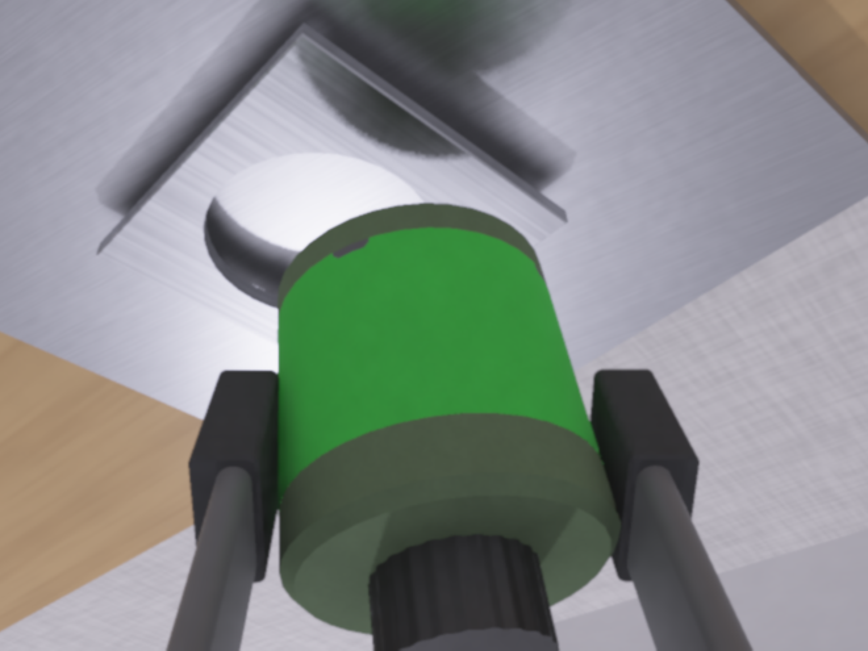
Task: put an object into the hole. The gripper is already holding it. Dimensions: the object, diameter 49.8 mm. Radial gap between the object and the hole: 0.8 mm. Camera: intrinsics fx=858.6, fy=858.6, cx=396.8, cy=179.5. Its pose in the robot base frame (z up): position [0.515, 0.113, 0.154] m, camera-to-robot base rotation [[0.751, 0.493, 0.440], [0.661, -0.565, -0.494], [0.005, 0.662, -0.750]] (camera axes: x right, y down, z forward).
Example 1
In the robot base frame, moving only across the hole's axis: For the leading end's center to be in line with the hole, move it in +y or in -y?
-y
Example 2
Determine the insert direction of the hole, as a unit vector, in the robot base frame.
[0.00, 0.00, -1.00]
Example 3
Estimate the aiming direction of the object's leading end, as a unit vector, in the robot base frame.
[-0.09, -0.05, -0.99]
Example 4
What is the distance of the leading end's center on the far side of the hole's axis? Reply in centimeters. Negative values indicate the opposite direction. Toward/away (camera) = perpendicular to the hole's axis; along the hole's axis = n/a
-1.41
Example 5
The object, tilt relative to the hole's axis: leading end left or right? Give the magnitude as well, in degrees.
6.0° left
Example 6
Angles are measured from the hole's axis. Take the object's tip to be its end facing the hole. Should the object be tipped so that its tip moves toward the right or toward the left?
Its tip should move toward the right.
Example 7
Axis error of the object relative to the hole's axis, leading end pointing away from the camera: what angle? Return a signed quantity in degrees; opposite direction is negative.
-0.8
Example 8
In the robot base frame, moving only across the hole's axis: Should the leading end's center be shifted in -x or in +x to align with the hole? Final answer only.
-x
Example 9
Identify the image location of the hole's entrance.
[320, 242]
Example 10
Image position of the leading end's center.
[409, 290]
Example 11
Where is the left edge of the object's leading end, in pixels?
[288, 296]
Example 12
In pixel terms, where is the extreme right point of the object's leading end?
[527, 284]
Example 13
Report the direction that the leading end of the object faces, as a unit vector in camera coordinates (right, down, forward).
[-0.11, -0.67, 0.73]
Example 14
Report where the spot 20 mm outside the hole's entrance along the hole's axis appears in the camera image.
[314, 312]
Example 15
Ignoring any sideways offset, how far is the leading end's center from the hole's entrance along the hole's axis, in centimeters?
2.57 cm
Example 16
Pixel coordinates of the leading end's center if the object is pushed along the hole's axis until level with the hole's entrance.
[408, 198]
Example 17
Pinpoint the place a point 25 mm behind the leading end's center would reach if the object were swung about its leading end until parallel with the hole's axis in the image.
[412, 403]
